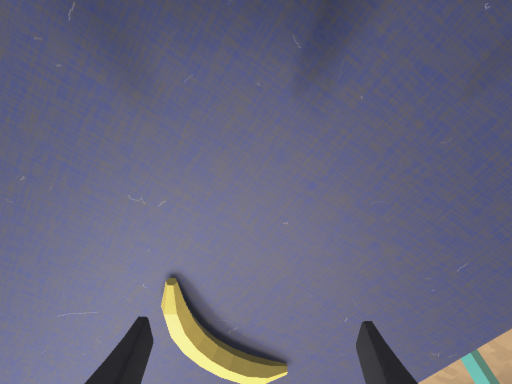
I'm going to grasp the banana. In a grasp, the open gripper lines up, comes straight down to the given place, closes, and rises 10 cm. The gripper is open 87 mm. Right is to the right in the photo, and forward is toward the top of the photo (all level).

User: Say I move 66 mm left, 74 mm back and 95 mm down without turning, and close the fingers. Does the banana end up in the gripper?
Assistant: Yes.
